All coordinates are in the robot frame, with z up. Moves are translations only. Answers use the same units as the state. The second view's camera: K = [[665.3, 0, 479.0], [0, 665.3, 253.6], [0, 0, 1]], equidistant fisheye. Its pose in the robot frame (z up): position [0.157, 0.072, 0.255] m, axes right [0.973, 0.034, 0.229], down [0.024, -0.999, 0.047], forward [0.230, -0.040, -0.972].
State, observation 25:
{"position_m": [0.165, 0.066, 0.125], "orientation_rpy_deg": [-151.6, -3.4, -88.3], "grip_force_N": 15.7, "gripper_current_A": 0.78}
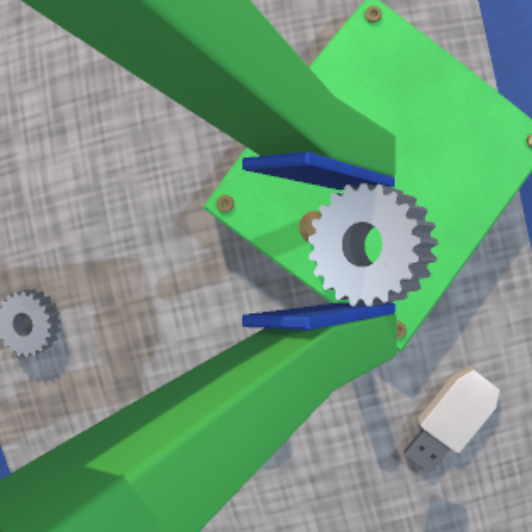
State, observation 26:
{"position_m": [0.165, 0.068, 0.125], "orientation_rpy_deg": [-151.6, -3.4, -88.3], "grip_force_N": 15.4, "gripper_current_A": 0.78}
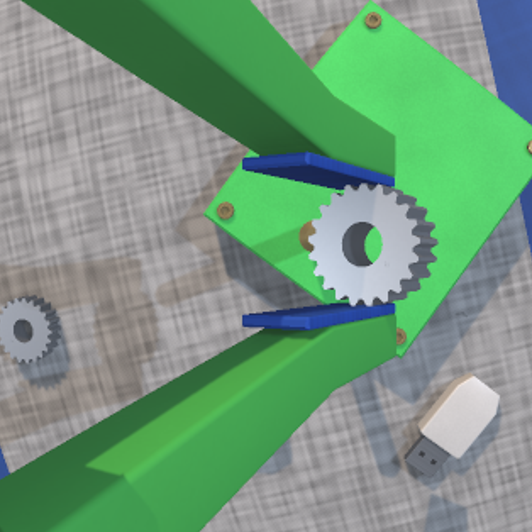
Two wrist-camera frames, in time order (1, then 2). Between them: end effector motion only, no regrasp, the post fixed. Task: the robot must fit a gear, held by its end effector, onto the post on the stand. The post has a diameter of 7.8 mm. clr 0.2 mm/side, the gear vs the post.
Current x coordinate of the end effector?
0.165 m
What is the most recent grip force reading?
15.4 N
